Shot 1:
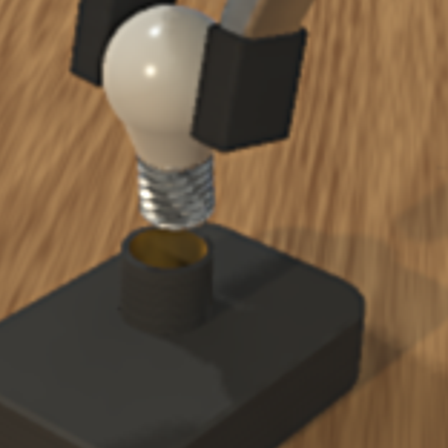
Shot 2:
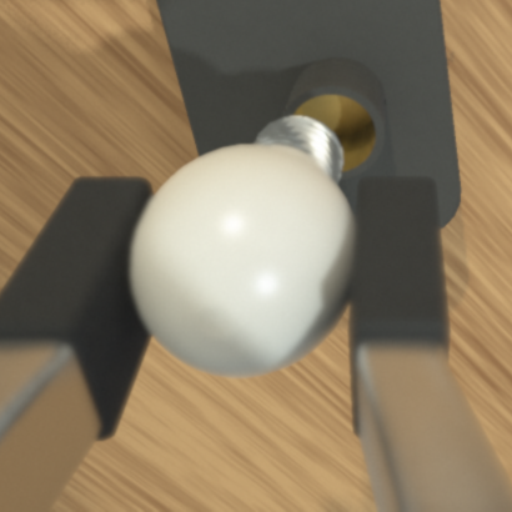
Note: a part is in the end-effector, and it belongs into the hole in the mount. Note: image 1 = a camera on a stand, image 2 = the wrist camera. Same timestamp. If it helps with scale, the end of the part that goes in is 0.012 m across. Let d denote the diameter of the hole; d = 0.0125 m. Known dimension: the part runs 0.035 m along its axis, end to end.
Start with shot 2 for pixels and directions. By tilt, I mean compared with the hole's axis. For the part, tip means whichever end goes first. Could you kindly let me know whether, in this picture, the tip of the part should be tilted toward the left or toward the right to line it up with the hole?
The tip should be tilted toward the left.
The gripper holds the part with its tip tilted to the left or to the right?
The tip is tilted to the right.
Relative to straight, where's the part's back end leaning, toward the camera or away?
It's leaning toward the camera.
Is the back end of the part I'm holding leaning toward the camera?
Yes.
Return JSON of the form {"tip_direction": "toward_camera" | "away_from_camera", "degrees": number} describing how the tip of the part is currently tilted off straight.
{"tip_direction": "away_from_camera", "degrees": 7}
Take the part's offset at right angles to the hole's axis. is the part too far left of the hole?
yes
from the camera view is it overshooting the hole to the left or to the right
to the left
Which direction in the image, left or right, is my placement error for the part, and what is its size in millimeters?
Left, 3.7 mm
